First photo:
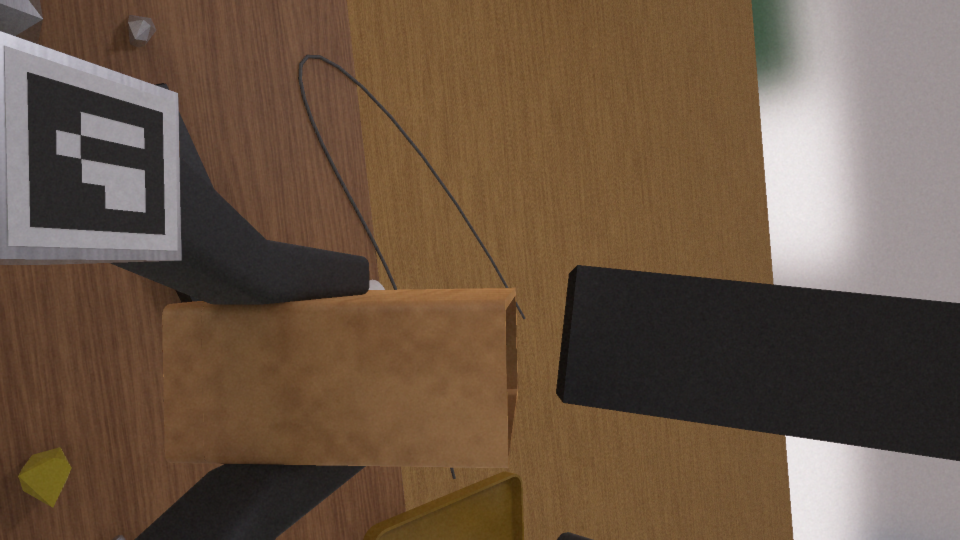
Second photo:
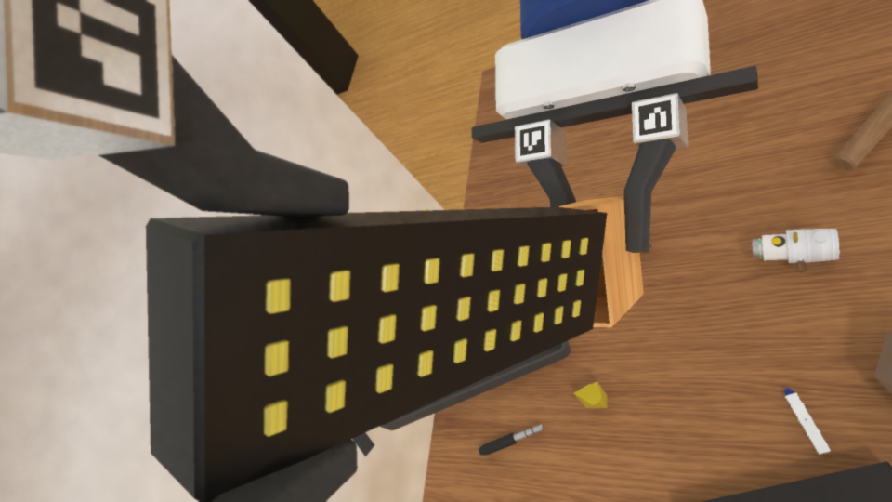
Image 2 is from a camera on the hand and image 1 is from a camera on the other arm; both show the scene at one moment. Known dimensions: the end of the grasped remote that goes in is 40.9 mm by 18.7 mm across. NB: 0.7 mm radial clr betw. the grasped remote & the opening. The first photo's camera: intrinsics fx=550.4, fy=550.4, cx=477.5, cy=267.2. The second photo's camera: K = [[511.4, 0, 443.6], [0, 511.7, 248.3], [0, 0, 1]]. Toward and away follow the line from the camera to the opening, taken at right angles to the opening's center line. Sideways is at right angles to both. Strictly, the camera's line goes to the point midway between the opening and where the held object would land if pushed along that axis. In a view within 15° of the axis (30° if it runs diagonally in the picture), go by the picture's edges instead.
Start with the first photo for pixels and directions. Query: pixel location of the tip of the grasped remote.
[564, 342]
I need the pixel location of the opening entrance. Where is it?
[512, 358]
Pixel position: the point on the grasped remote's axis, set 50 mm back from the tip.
[891, 383]
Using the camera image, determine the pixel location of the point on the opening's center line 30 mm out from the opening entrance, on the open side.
[689, 357]
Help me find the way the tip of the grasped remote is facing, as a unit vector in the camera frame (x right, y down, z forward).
[-0.98, -0.10, 0.19]
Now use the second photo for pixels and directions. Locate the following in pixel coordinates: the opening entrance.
[576, 267]
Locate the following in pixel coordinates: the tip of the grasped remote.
[576, 266]
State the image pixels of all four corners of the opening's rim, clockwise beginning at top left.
[545, 214], [597, 208], [609, 323], [557, 322]
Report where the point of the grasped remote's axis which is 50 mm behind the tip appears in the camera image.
[496, 284]
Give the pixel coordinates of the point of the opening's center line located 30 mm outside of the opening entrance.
[546, 284]
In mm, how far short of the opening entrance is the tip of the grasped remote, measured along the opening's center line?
8.9 mm
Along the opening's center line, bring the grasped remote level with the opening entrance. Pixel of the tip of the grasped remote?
[584, 262]
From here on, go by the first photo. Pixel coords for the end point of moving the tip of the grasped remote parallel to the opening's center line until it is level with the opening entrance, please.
[512, 342]
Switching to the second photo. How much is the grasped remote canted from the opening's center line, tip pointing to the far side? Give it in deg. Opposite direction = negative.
-4
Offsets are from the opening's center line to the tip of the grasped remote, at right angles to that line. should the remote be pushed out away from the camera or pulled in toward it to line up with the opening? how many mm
pushed out away from the camera, 3.6 mm
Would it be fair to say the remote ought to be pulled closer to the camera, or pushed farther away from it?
pushed
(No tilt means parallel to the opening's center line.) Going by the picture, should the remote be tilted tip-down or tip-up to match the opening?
tip-up
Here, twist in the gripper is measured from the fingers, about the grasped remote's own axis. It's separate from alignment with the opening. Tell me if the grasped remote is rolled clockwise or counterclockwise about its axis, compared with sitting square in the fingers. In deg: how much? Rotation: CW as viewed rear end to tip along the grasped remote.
clockwise, 10 degrees
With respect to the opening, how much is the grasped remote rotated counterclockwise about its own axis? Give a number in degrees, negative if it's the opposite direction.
-11
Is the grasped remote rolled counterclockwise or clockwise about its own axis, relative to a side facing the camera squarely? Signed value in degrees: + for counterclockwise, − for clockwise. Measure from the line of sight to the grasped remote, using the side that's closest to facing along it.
-22
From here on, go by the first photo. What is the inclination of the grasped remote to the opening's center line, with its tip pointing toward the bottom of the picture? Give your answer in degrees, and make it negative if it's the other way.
-8
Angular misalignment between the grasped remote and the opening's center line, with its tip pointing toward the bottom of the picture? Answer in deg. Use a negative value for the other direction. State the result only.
-8
